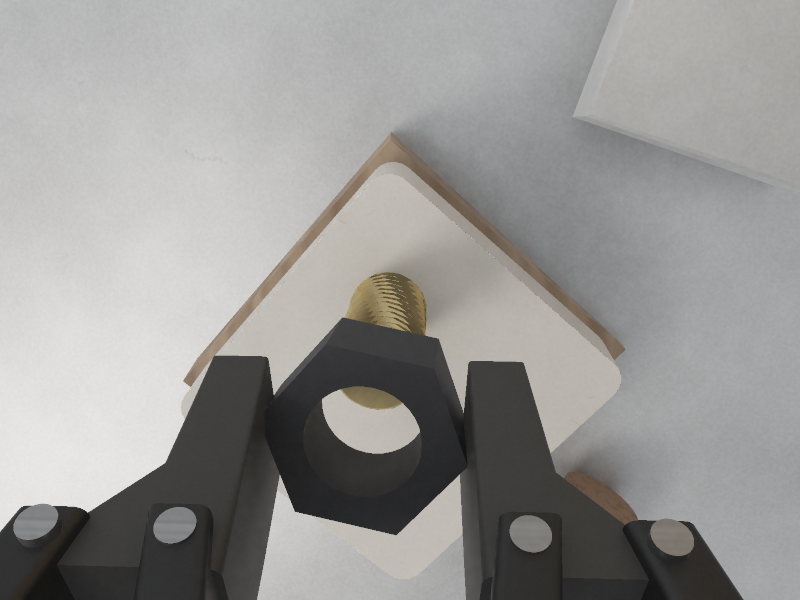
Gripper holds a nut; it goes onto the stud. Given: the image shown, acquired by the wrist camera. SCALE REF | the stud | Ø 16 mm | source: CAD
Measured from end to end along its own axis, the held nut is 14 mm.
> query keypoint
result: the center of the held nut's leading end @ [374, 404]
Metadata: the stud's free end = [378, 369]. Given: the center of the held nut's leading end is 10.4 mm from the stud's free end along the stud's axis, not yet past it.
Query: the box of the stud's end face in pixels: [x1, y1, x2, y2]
[335, 328, 421, 408]
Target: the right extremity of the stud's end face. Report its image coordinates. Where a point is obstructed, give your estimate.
[420, 376]
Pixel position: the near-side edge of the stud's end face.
[384, 329]
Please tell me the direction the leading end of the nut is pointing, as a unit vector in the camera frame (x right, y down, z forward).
[0.09, -0.25, 0.96]
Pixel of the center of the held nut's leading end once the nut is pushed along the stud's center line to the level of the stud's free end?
[379, 377]
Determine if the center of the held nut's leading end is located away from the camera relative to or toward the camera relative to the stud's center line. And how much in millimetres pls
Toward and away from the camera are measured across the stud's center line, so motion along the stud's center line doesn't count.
away, 1.4 mm
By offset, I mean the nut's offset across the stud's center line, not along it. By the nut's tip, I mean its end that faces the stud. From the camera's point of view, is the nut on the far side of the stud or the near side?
The far side
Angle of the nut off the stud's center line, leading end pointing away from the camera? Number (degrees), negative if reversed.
3
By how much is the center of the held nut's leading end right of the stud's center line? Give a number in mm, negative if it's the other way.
0.3
